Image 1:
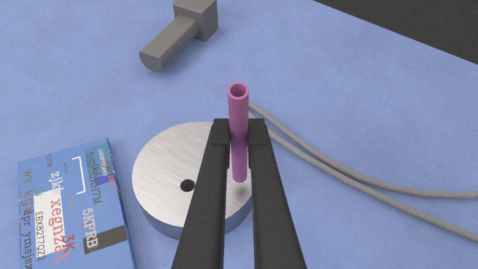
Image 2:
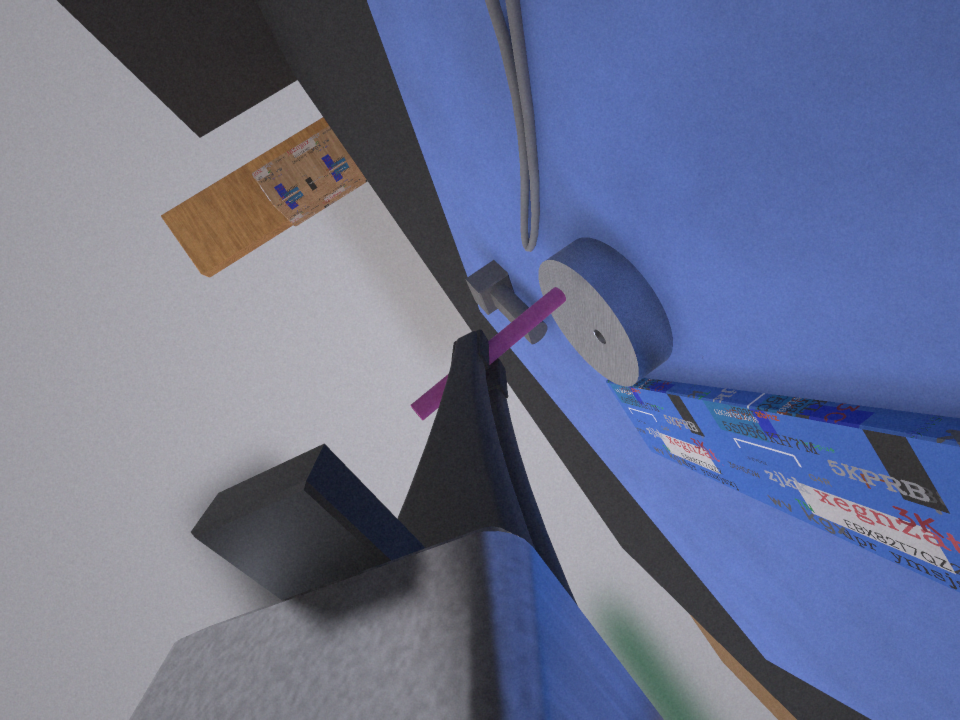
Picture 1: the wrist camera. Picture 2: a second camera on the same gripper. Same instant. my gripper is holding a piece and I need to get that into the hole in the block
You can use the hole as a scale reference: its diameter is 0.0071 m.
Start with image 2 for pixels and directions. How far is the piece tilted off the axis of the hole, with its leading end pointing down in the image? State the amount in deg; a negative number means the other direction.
-5
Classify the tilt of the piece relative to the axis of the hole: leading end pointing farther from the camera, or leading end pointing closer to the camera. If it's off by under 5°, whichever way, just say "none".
Farther
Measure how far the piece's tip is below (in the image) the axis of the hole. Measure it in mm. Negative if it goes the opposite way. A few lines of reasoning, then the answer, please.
Leading end at x=559, y=294, hole at x=599, y=336
Gap along the axis ≈ 7.4 mm
Pushed straight in, it lands at x=575, y=283
Its miss has a component of 57.5 px up in the image
Scale that way ≈ 2.54 px/mm
Offset = 57.5 / 2.54 = 22.6 mm
Answer: -22.6
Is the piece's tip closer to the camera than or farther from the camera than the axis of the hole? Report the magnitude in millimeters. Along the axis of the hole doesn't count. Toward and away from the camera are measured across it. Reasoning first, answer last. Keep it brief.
Image 2: leading end at x=559, y=294, hole at x=599, y=336
Image 1: leading end at x=239, y=176, hole at x=187, y=185
Let g be the gap along the axis, d the offset away from image 2's camera, and s the offset downward in image 2
s ≈ -22.6 mm
In image 2 it looks 2.3 mm out along the axis: 0.94 g + 0.34 d + 0.02 s = 2.3
In image 1 it looks -1.0 mm out along the axis: 0.53 g + 0.82 d - 0.21 s = -1.0
Solving: g = 7.1 mm, d = -11.6 mm
Answer: 11.6 mm closer
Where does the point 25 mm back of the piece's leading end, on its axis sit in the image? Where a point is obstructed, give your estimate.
x=511, y=334
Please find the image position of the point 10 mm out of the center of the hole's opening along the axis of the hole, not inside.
x=579, y=350
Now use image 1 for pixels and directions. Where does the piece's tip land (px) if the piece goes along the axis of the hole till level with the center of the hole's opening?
x=239, y=184
